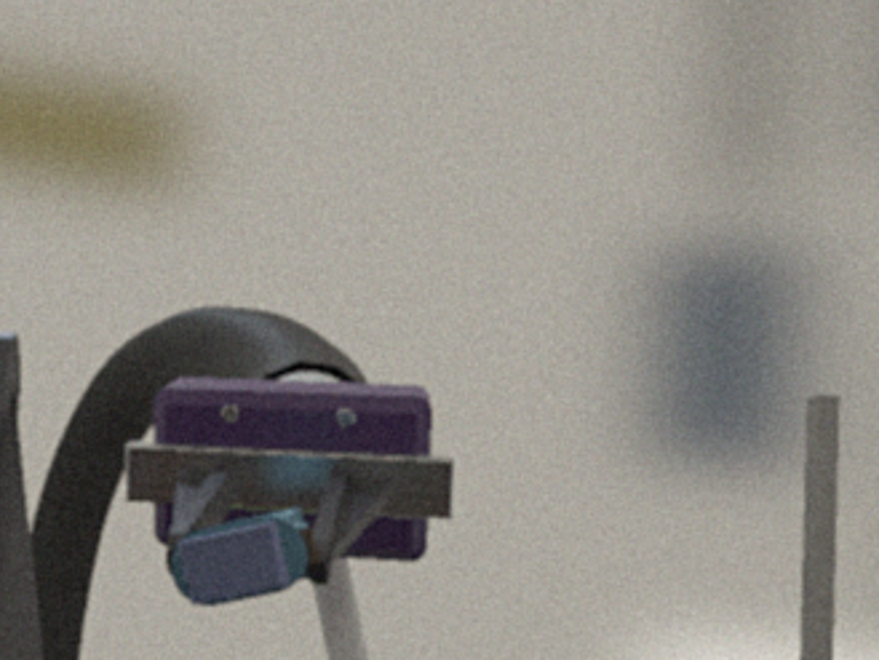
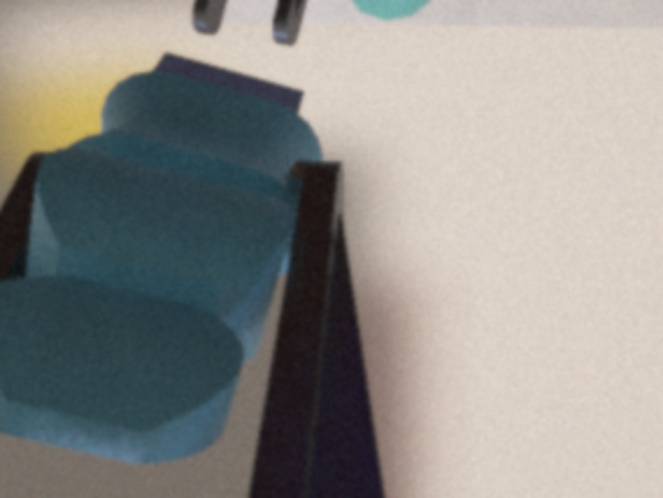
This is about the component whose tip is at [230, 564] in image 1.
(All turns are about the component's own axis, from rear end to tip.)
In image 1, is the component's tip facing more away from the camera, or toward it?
Toward

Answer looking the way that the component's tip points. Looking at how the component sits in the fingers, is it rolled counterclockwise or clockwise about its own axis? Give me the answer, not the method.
Clockwise

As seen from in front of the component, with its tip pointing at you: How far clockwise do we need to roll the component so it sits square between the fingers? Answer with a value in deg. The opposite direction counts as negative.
15
